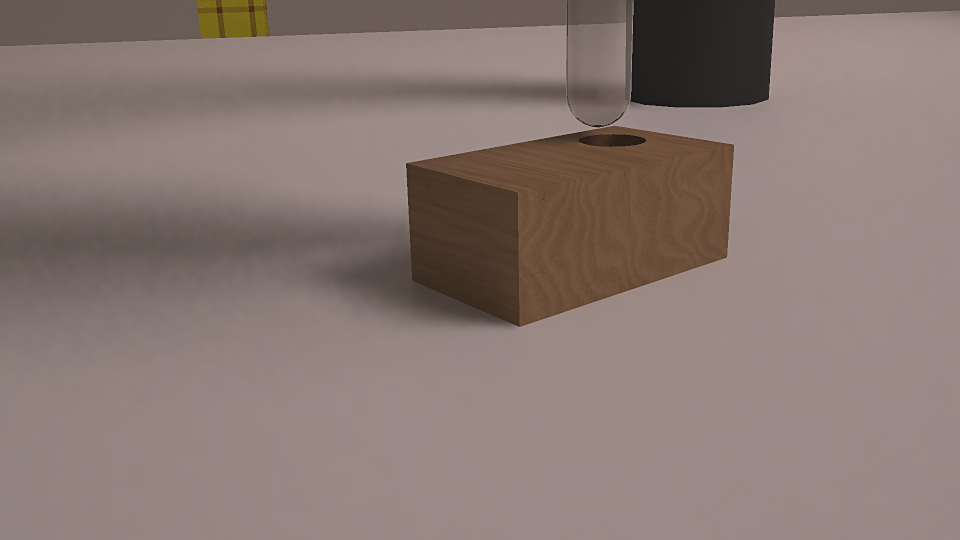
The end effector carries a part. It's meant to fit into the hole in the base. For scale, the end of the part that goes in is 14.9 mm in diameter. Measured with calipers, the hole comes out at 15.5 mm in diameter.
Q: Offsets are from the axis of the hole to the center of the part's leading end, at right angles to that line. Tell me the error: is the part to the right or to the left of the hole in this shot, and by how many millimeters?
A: To the left, 3.3 millimeters
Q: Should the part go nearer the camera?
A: Yes
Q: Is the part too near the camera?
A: No
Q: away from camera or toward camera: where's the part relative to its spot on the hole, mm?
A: away from camera, 3.4 mm
